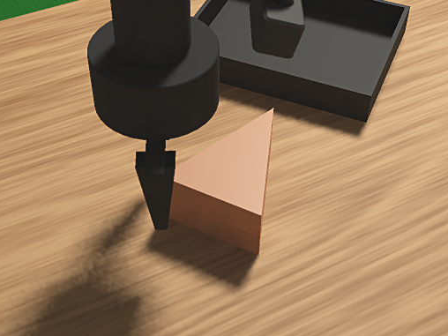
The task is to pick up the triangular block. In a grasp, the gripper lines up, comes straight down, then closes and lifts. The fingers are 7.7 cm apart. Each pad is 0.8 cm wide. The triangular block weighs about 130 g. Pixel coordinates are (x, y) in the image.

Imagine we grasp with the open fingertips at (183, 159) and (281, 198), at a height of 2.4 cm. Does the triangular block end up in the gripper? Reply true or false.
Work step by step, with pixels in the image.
Way in: clear.
The fingers overlap it by 1.7 cm from their tips.
Width at the pads: 5.1 cm
Once gripped, the pads press on it about 20° from head-on.
Weight: about 130 g
Center of mass: (232, 184), 0.2 cm horizontally from the middle of where it's gripped
The pads can hold that.
Answer: true
